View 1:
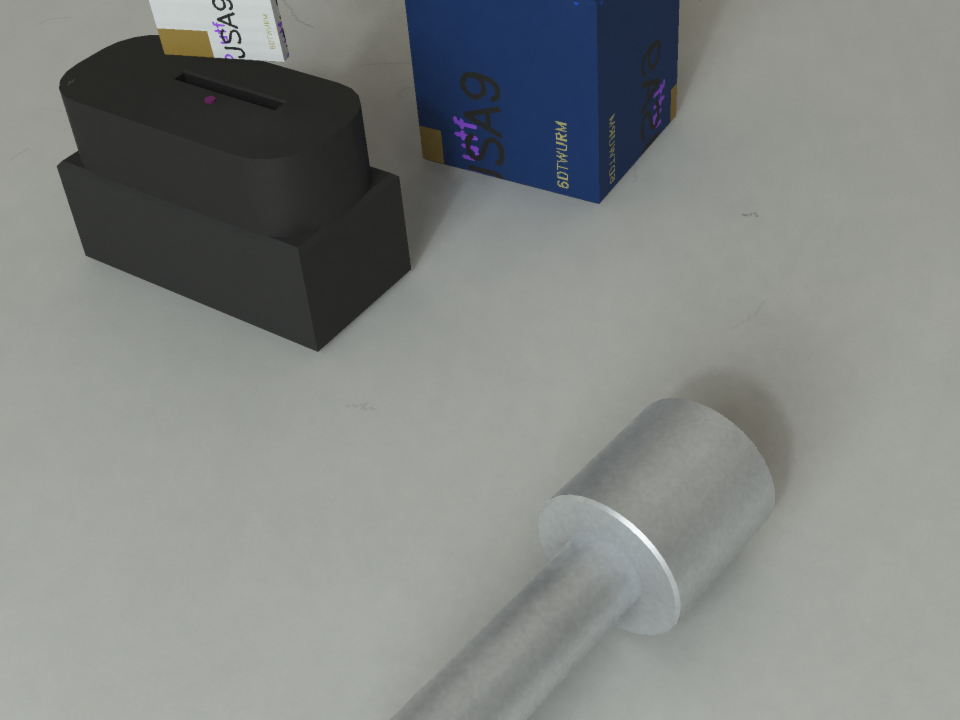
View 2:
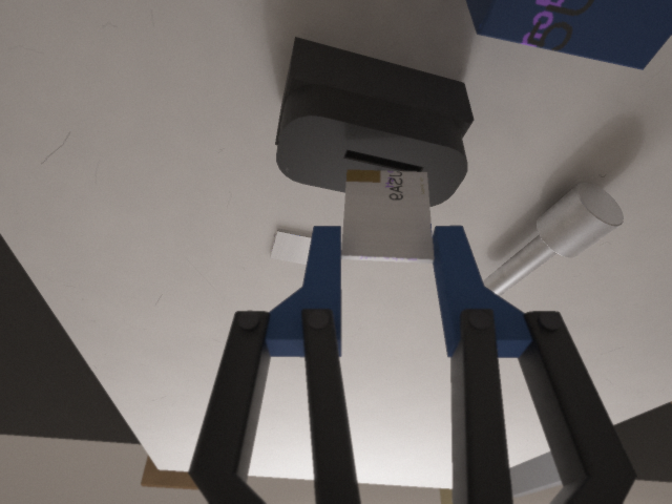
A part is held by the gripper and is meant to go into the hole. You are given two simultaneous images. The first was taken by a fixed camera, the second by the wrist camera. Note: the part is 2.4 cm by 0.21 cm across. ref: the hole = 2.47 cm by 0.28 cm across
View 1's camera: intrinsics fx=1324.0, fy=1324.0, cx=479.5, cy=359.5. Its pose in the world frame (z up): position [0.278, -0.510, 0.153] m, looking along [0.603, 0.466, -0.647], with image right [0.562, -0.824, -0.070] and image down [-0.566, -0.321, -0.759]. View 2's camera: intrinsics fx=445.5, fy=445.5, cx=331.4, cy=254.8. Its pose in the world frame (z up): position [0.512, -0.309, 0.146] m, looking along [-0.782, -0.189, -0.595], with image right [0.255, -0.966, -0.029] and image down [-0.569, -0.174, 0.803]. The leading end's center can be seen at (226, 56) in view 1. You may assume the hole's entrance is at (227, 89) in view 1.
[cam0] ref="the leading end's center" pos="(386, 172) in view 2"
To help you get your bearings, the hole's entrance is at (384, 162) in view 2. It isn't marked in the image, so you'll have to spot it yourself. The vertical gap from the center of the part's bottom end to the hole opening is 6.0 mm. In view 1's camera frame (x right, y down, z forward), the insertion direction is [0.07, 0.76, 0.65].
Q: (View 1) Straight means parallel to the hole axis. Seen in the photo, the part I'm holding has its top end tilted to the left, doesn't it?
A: Yes

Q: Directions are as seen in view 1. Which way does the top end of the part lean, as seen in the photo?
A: Left

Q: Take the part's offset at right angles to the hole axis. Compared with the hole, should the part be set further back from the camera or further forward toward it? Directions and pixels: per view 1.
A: Further forward

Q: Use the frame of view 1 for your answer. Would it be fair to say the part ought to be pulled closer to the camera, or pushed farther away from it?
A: pulled

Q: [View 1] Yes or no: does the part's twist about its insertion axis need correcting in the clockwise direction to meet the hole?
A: Yes

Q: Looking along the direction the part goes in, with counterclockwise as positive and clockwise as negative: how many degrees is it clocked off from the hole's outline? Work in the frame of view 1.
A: 16°
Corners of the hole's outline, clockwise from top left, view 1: (173, 77), (183, 70), (284, 101), (274, 108)
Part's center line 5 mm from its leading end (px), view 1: (219, 30)
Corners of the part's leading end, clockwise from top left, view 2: (347, 168), (427, 171), (426, 176), (346, 173)
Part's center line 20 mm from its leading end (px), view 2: (386, 223)
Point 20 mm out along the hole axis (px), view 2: (386, 210)
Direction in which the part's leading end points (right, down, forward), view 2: [0.07, -0.81, 0.58]
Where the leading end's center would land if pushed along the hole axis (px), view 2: (385, 159)
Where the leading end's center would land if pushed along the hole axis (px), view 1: (233, 86)

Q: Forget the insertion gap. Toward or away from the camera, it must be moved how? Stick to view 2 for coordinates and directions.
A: Away from the camera

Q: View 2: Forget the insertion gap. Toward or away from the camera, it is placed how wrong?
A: Too much toward the camera
